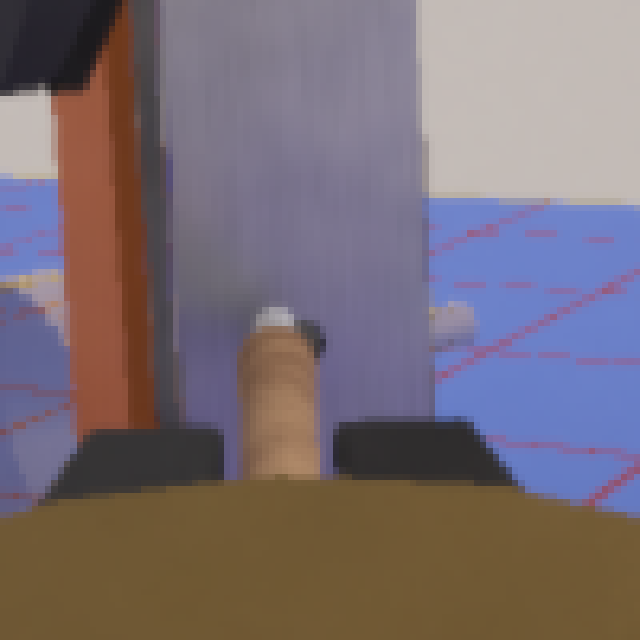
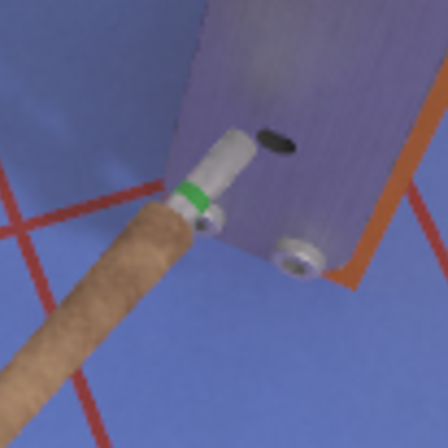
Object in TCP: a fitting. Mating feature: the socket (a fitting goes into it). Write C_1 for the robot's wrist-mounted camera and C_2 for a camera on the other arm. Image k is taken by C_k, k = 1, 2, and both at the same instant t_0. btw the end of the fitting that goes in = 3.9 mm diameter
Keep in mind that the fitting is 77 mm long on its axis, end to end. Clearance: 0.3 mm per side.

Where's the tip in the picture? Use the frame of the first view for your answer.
[275, 329]
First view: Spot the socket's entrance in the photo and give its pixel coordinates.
[301, 344]
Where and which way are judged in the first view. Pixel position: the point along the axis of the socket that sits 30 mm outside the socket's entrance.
[398, 428]
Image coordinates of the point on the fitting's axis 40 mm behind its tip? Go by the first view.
[279, 455]
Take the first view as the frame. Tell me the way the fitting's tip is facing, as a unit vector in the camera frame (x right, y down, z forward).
[0.00, -0.16, 0.99]
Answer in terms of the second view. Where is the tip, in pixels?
[242, 142]
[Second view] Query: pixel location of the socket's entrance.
[276, 141]
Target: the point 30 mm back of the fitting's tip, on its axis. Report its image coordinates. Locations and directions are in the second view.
[67, 338]
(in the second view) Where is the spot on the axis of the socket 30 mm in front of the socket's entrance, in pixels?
[162, 369]
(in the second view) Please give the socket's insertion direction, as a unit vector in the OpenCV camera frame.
[0.46, -0.83, 0.32]
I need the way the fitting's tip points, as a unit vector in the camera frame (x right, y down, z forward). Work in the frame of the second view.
[0.65, -0.71, 0.28]
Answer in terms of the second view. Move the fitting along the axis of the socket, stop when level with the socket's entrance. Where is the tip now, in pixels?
[253, 119]
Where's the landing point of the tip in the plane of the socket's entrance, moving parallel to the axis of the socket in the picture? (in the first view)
[266, 322]
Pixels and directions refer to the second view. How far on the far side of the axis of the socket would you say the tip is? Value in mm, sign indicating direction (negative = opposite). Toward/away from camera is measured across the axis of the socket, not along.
-2
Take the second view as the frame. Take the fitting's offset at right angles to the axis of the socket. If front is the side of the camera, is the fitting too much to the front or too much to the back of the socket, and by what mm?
Too much to the front, 2 mm.
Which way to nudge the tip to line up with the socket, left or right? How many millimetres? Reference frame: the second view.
right, 3 mm
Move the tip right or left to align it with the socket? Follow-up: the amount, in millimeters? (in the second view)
right, 3 mm
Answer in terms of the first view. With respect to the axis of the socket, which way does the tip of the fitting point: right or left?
right
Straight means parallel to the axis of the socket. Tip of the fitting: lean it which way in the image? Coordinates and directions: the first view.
Left
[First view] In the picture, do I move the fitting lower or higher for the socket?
Move it lower in the picture.
